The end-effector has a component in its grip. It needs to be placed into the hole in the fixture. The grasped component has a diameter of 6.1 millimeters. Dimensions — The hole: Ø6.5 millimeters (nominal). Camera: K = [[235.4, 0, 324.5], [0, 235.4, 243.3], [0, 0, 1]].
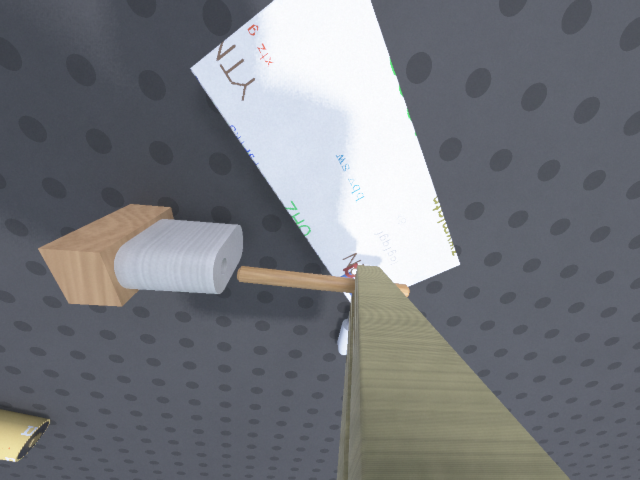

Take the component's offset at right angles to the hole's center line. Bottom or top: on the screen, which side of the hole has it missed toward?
bottom
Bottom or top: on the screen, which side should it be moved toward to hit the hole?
top
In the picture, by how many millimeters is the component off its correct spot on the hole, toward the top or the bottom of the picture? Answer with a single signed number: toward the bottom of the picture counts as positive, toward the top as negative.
+2.4 mm
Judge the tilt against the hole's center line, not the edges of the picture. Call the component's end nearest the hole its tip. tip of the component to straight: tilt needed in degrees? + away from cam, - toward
+3°
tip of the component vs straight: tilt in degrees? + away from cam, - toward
-3°
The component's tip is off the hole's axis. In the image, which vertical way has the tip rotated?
Up
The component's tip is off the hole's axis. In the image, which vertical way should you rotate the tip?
Down
